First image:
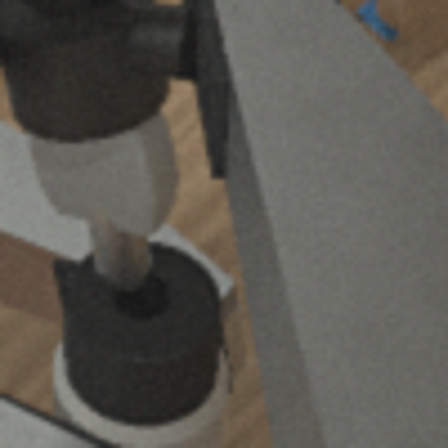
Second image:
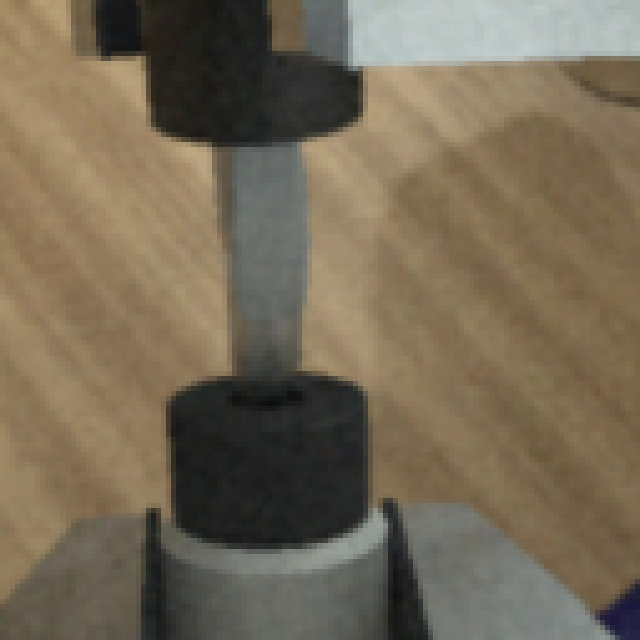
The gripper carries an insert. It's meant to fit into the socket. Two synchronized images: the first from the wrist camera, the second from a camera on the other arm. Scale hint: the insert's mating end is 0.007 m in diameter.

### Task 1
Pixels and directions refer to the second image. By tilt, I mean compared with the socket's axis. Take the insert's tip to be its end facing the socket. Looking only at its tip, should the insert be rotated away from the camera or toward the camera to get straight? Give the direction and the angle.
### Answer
Toward the camera, 11°

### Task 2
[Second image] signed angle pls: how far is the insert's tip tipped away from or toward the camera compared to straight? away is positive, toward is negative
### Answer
+11°

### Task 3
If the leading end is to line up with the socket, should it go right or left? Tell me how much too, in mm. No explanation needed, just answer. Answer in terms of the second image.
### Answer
0 mm

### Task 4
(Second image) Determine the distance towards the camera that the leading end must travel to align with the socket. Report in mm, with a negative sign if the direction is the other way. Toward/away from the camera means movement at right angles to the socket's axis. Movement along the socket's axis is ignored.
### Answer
-2

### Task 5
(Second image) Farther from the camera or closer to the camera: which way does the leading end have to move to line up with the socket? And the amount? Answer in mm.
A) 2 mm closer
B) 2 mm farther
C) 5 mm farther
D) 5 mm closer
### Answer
B

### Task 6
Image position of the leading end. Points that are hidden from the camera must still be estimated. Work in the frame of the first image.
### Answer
(128, 281)

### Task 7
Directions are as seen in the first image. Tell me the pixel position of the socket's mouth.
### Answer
(141, 295)

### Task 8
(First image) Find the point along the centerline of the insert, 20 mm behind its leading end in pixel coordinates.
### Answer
(100, 147)

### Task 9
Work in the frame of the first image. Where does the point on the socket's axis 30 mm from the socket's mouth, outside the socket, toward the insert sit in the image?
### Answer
(142, 105)

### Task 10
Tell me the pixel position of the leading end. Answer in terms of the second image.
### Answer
(267, 390)

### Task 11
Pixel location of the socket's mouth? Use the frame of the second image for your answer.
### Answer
(266, 397)

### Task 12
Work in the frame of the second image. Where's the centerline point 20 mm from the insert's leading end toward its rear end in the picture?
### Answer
(259, 191)

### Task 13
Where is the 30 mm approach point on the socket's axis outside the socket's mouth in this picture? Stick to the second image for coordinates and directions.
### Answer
(252, 83)

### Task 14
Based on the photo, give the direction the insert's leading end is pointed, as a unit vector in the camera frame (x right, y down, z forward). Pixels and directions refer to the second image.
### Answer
[0.06, 0.89, 0.46]

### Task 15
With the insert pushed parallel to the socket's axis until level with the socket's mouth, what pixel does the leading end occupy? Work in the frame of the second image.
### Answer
(268, 403)

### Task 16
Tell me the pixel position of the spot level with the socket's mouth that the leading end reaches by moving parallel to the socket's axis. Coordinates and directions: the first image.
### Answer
(127, 289)

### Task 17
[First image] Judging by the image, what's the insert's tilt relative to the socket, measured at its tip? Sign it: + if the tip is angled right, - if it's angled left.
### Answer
9°
